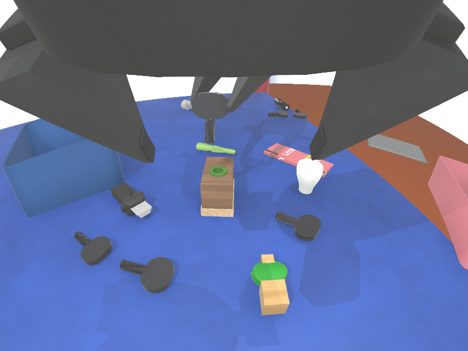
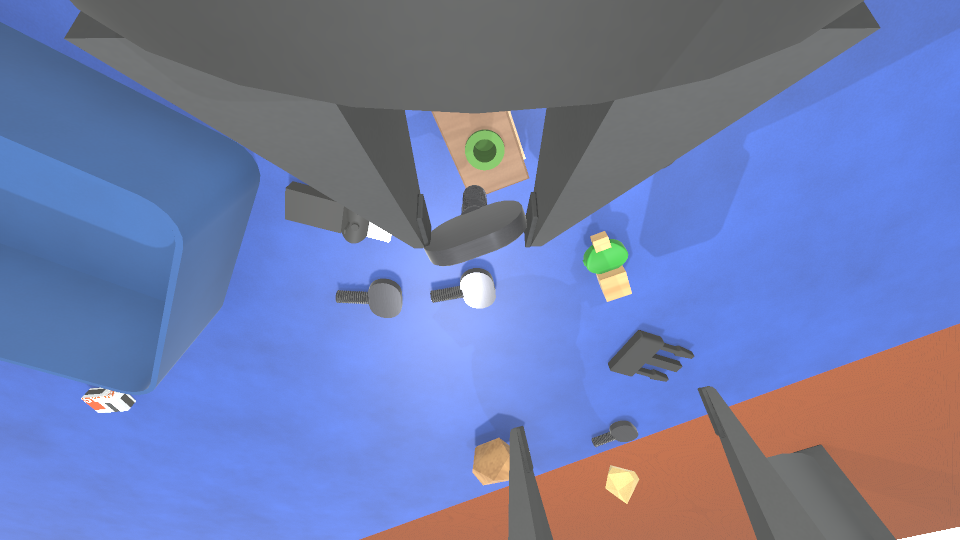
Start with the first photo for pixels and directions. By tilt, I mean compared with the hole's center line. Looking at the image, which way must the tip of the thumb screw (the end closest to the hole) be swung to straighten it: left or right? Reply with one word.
right

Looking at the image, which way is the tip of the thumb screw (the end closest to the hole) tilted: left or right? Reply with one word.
left

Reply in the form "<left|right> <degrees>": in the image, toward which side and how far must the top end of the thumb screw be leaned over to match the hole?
left 2

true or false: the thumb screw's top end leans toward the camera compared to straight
false

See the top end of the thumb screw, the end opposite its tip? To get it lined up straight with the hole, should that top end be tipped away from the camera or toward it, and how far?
Toward the camera, 5 degrees.

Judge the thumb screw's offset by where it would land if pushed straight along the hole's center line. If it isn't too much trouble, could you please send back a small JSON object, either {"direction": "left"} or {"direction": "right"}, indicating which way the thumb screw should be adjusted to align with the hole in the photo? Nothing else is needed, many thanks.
{"direction": "right"}

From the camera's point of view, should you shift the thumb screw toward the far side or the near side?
The far side

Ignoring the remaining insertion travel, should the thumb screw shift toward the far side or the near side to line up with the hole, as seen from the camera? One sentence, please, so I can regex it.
It should shift toward the far side.

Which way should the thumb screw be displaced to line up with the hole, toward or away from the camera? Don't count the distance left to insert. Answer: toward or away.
away
